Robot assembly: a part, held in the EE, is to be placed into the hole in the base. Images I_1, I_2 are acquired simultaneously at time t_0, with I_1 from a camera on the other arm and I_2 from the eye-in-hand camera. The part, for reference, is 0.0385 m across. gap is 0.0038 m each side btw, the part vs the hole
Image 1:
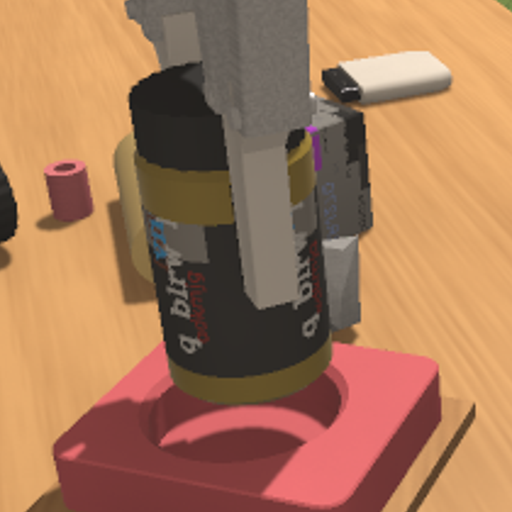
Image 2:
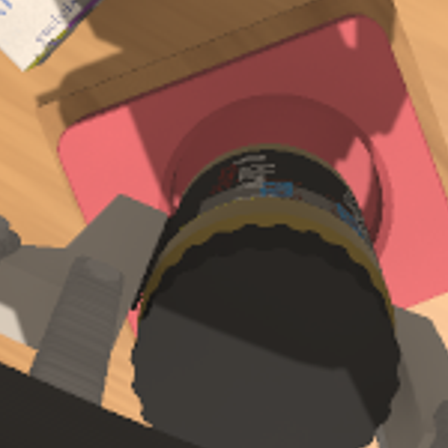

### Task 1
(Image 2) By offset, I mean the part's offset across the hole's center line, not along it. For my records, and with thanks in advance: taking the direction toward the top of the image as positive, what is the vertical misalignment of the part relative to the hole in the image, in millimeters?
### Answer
-3 mm

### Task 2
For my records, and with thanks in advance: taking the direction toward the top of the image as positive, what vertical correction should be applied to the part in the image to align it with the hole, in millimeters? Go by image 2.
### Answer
+3 mm

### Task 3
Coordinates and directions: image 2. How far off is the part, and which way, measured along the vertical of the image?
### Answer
3 mm toward the bottom

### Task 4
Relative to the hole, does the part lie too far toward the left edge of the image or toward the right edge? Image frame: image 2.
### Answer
It lies too far toward the left edge.
